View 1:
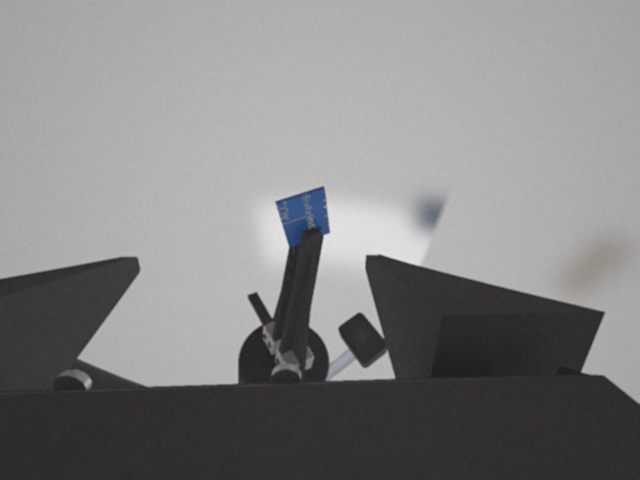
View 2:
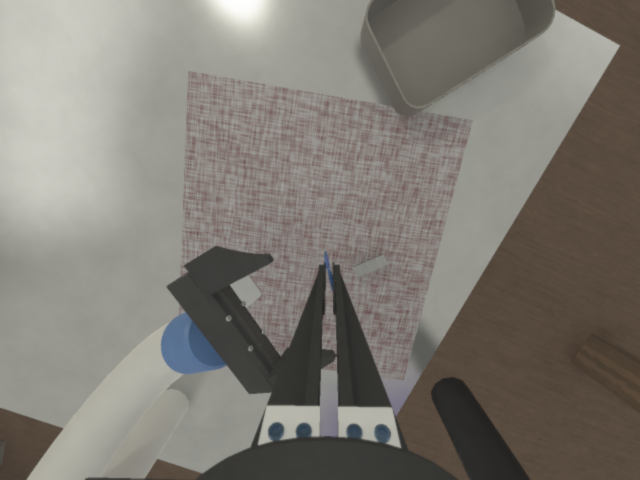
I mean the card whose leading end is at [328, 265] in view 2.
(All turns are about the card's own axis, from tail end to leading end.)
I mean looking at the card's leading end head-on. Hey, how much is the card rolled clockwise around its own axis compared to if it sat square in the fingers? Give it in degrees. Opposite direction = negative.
13.2
